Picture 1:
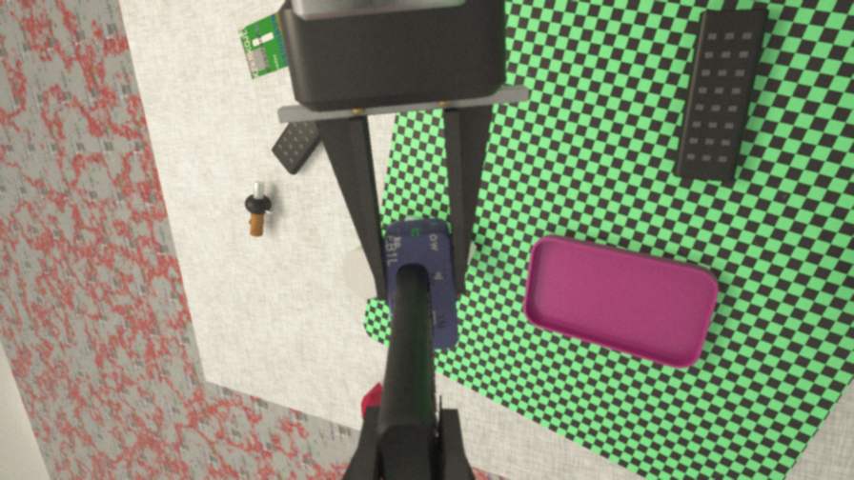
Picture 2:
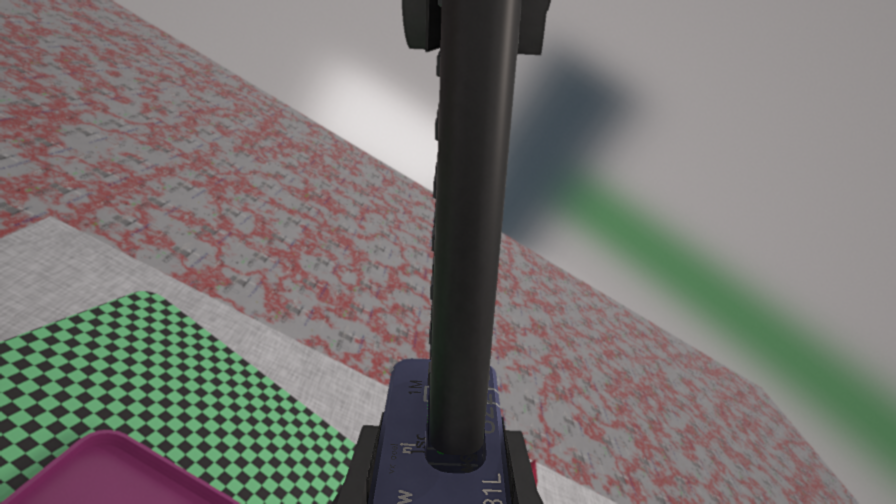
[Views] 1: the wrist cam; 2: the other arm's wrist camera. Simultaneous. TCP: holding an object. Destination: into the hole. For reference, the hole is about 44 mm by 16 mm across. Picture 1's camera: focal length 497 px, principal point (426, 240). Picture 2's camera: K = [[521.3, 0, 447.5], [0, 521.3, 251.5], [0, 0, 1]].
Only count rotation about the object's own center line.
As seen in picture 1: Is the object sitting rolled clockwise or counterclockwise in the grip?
Counterclockwise
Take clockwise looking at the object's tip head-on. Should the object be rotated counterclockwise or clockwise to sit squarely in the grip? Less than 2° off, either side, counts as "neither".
Counterclockwise
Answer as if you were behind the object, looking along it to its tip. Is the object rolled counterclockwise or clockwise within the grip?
Counterclockwise
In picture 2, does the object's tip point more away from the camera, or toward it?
Away
